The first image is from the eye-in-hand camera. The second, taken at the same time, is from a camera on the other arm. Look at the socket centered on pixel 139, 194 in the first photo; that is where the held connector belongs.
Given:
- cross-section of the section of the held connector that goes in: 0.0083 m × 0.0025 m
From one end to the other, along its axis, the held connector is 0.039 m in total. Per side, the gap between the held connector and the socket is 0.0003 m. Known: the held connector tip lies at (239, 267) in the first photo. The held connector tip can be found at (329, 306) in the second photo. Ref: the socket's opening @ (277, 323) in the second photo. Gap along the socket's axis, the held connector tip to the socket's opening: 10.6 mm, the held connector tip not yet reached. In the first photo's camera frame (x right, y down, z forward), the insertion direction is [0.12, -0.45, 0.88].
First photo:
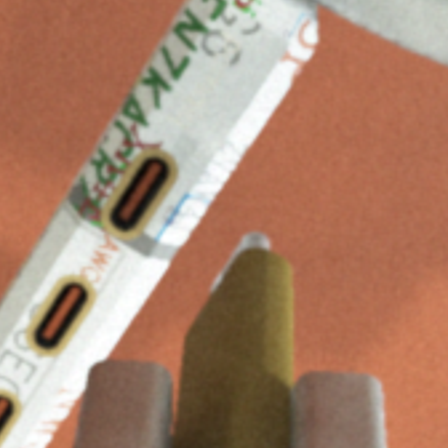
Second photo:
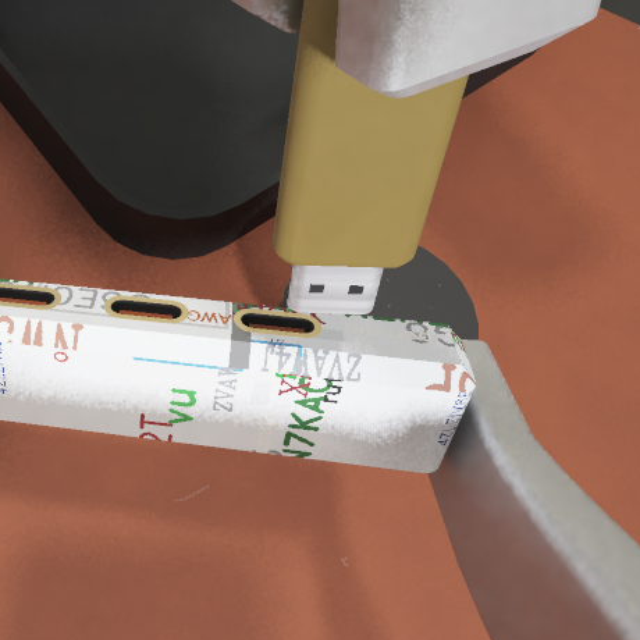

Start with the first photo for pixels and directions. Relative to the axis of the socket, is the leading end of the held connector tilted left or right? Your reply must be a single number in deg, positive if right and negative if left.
-3
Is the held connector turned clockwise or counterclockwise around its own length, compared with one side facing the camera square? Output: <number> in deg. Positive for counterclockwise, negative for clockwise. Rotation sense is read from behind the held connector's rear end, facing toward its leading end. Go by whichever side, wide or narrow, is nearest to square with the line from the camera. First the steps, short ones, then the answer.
Across its leading end, its midline runs from (227, 261) to (251, 273)
Square to the camera, that would run from (225, 267) to (253, 268)
So it's rolled about 27° clockwise
So: -27
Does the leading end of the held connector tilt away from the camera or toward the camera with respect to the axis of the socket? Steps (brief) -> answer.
If it were straight, the held connector would be seen about 23° from end-on
It's seen about 28° from end-on
Its rear end leans 28 - 23 = 5° away from the camera, so its leading end points toward the camera
So: Toward
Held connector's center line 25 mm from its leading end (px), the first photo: (230, 422)
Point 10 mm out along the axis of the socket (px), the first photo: (125, 232)
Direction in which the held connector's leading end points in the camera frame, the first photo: [0.08, -0.52, 0.85]
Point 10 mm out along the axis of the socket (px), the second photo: (291, 253)
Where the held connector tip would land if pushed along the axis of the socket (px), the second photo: (309, 384)
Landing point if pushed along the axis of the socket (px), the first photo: (246, 224)
